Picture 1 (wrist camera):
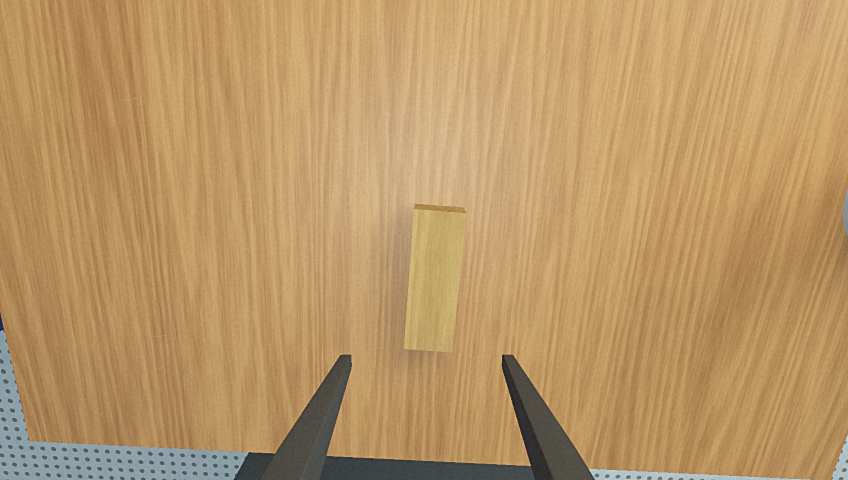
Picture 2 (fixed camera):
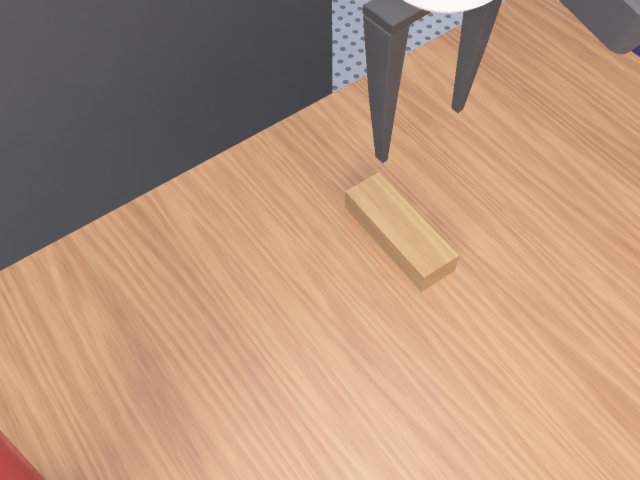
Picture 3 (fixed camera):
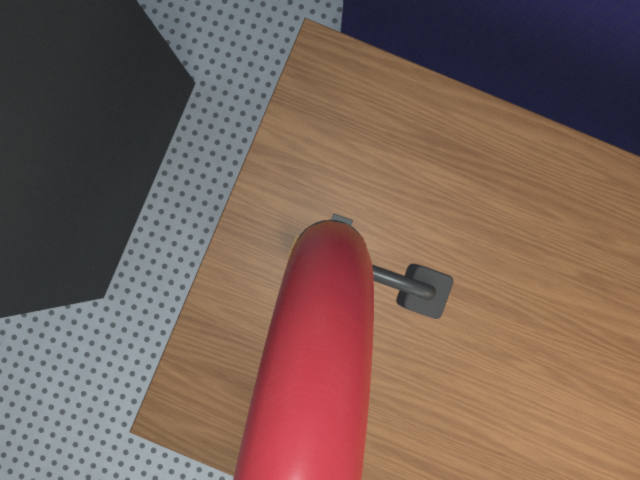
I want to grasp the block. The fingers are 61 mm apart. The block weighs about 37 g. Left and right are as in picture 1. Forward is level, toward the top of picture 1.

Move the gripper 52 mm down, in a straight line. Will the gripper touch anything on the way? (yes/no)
no
